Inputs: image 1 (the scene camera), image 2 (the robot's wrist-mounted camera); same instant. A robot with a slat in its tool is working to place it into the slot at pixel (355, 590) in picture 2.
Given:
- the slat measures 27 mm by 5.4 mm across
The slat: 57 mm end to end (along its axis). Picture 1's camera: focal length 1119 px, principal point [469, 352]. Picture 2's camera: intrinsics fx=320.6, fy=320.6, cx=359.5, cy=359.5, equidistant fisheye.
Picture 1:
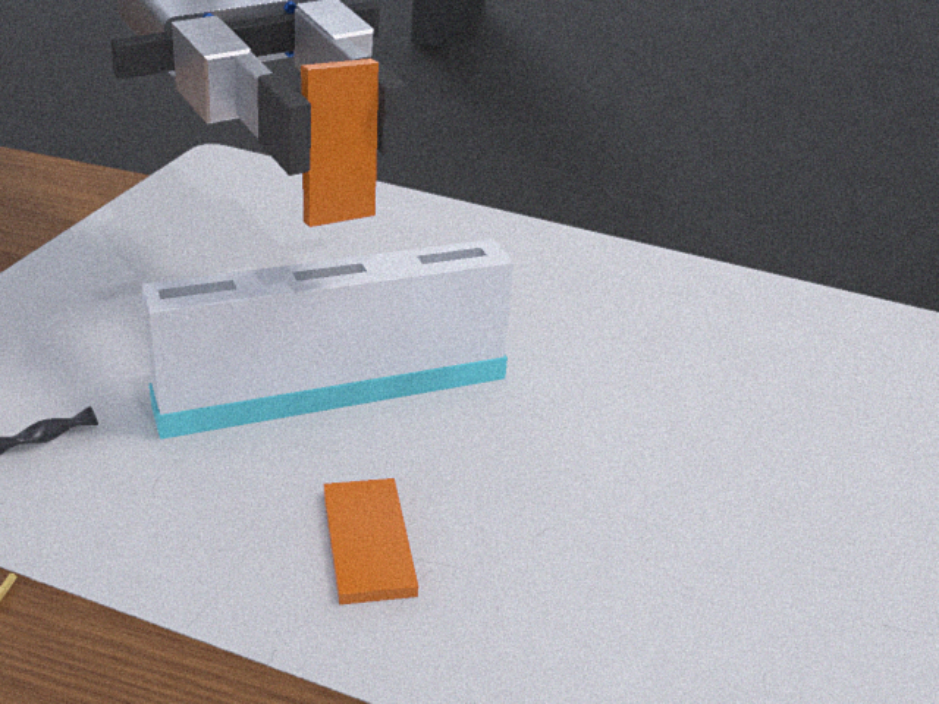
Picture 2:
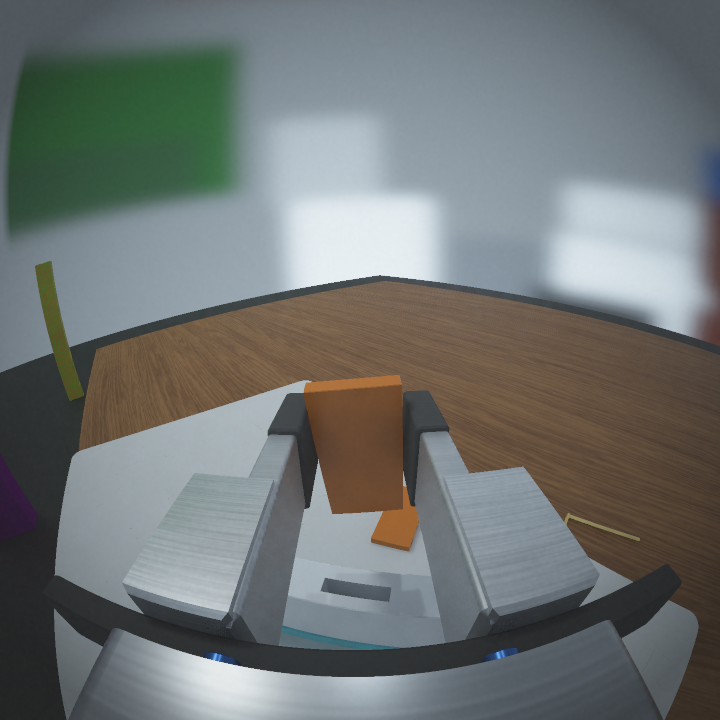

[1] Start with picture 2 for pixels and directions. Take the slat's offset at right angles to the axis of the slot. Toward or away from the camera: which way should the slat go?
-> Toward the camera

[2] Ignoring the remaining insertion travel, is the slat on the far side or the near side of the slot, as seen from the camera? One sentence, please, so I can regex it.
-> It is on the far side.

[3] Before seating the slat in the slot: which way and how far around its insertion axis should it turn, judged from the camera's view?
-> clockwise 12°

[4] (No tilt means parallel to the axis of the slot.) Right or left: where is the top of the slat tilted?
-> left

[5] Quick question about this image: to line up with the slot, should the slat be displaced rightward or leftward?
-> It should be displaced leftward.

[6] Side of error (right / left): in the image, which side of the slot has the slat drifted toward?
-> Right

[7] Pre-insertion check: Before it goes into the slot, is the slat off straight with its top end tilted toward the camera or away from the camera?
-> Its top end is tilted 5° toward the camera.

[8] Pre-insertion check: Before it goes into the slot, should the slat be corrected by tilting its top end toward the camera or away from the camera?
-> Its top end should be tilted 5° away from the camera.

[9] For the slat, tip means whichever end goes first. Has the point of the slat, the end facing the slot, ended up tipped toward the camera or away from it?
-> Away from it
